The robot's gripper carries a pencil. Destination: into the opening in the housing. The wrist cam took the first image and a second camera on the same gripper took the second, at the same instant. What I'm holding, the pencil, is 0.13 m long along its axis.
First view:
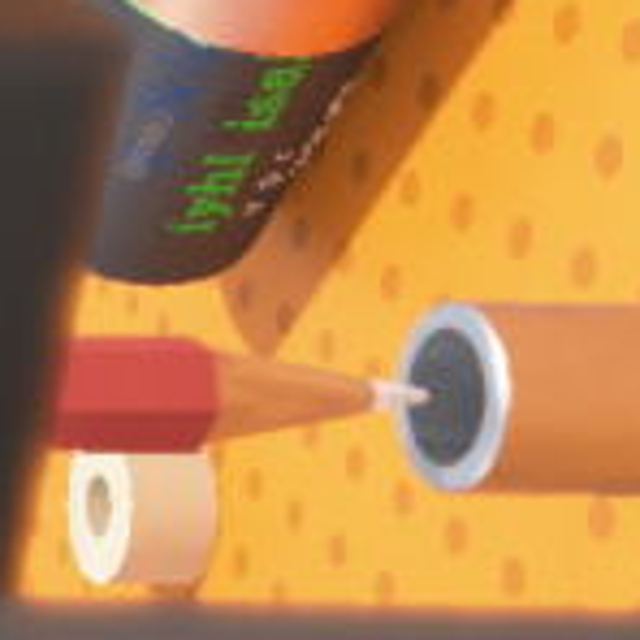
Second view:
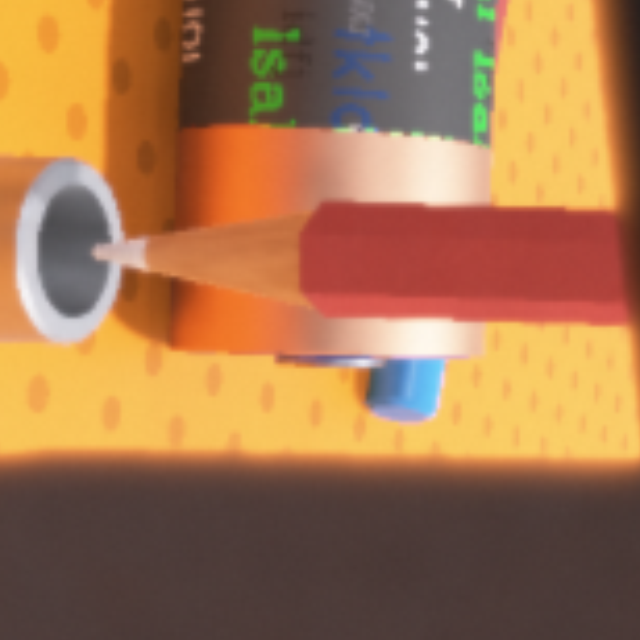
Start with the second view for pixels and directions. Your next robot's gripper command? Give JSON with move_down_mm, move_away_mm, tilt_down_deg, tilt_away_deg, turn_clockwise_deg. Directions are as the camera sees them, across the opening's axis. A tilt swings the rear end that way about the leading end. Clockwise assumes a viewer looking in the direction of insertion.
{"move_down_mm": 0.0, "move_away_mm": 0.0, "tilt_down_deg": 0, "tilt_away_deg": 1, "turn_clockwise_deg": 0}
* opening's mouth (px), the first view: [444, 397]
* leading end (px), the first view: [423, 396]
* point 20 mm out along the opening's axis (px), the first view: [191, 393]
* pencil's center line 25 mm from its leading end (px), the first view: [107, 393]
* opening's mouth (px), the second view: [75, 251]
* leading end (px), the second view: [96, 252]
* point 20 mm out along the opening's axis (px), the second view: [323, 258]
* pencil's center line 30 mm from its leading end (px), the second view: [467, 263]
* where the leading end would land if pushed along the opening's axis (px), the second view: [75, 251]
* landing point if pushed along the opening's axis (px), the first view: [444, 396]
